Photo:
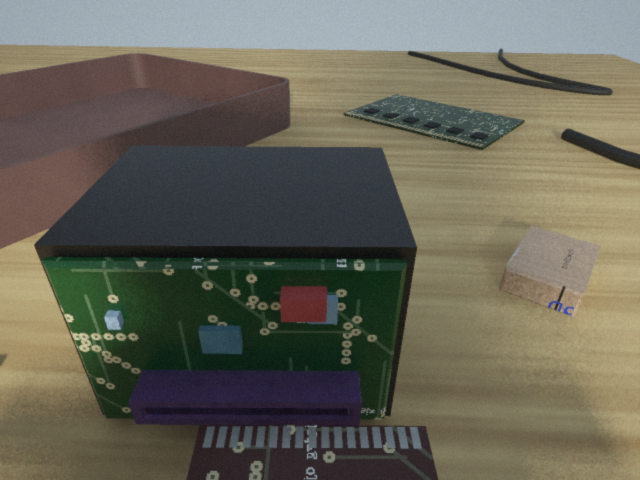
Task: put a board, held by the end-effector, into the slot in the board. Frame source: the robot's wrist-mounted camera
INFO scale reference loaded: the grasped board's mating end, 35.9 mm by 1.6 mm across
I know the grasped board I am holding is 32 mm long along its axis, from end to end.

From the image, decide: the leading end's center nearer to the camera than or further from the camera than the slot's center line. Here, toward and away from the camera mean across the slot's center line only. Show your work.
Leading end at [312, 427], slot at [246, 413]
Gap along the axis ≈ 6.2 mm
Pushed straight in, it lands at [313, 395]
Its miss has a component of 22.7 px nearer to the camera
Scale that way ≈ 3.66 px/mm
Offset = 22.7 / 3.66 = 6.2 mm
Final answer: Nearer
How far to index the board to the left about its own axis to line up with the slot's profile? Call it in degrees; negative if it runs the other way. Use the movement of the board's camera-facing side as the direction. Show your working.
Across its leading end, its midline runs from [200, 427] to [424, 428]
Matched to the slot, that would run from [200, 427] to [424, 428]
So it's rolled about 0°
Final answer: 0
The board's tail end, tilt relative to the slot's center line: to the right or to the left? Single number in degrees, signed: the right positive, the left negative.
0
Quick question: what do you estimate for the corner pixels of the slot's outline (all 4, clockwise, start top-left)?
[143, 409], [348, 410], [348, 418], [145, 417]
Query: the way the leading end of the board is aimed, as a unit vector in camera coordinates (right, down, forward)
[0.00, -0.55, 0.84]
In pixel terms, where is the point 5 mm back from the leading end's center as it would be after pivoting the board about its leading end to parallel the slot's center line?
[312, 457]
